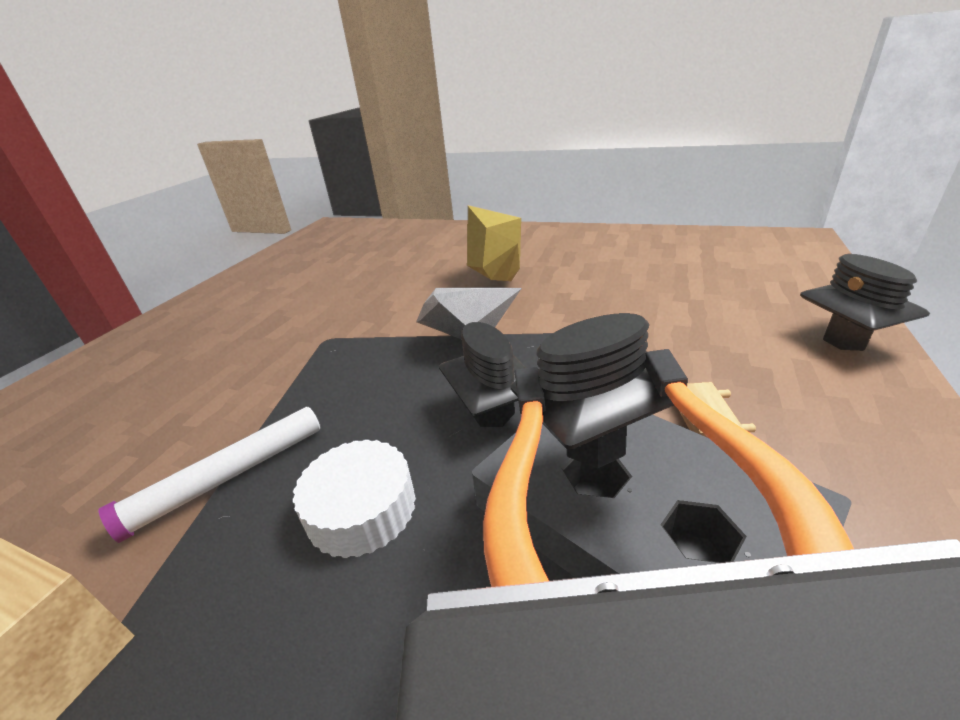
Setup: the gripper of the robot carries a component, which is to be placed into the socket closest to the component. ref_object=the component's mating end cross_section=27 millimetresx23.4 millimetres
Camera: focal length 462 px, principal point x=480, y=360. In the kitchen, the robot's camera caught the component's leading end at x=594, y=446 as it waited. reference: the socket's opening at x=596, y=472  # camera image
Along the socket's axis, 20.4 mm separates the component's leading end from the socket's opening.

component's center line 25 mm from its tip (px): x=594, y=398
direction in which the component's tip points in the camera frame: [0.13, 0.85, 0.52]
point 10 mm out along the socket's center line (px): x=597, y=456
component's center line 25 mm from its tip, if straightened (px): x=597, y=399
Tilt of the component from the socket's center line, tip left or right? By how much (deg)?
3° right
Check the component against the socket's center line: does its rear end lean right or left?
left
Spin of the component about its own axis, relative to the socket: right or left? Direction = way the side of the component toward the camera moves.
left
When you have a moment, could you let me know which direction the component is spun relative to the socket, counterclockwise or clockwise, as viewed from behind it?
Clockwise
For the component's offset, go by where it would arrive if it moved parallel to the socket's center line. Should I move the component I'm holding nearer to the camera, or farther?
I should move it farther.
